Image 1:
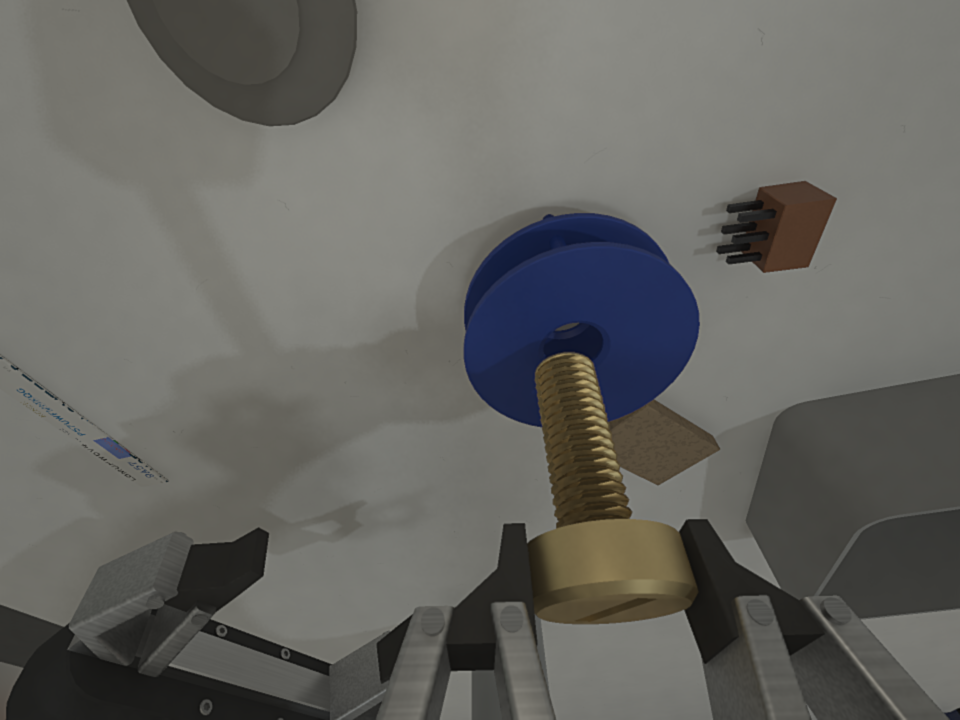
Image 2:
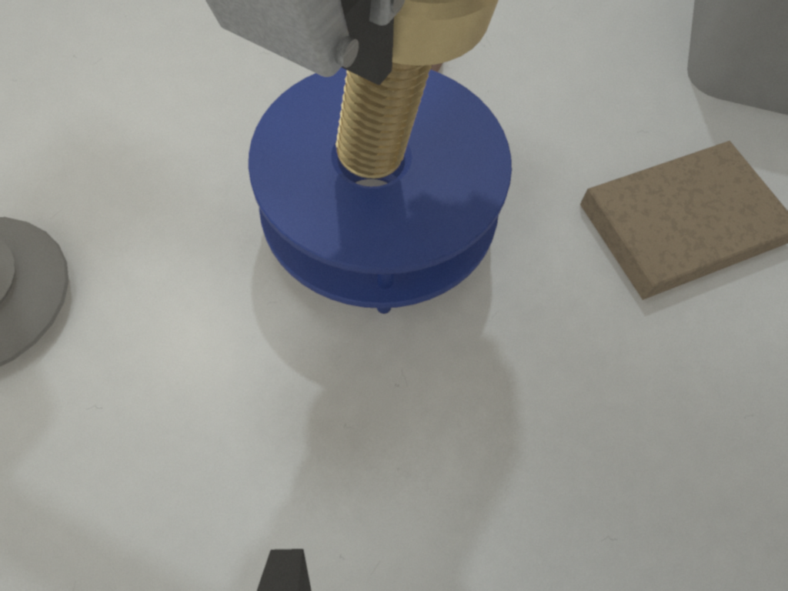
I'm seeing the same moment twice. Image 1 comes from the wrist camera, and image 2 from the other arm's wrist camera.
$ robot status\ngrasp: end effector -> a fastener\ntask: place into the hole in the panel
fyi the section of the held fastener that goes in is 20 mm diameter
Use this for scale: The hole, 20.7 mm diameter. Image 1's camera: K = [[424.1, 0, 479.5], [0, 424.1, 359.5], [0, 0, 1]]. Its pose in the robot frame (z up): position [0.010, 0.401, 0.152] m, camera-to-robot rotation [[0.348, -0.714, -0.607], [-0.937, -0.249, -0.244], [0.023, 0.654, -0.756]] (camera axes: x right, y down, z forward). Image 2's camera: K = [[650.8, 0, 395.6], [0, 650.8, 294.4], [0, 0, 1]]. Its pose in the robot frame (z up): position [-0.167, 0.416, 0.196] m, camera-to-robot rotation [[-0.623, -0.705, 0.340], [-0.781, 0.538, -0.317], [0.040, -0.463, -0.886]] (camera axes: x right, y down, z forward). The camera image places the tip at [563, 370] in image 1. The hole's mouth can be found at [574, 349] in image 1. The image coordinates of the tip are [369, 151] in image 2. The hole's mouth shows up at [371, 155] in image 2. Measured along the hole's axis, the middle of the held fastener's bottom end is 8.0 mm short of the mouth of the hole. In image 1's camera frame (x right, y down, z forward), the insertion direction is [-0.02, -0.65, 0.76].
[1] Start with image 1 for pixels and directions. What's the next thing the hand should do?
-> Tilt the fastener's back end 2.5 deg to the right and 8.2 deg toward the viewer, pivoting on its tip. Shift the fastener 5.2 mm to the right. Then push it straight in.
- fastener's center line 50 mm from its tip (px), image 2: [399, 18]
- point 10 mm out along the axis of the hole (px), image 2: [371, 133]
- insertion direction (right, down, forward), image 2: [-0.04, 0.46, 0.89]
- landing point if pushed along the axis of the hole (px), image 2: [369, 169]
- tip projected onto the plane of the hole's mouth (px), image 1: [559, 354]
